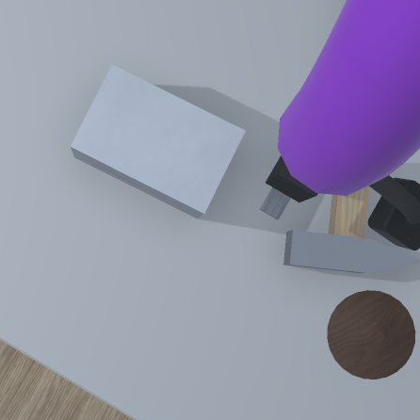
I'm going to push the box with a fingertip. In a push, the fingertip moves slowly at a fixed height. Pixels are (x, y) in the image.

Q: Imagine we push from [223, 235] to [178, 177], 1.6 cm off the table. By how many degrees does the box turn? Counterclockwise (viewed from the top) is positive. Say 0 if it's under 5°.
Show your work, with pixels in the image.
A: In the image, it goes mostly up.
The center of mass is at [156, 144].
The push's line passes through the center of mass.
Pushing up, through the center of mass, slides it with almost no turn.
Answer: 0
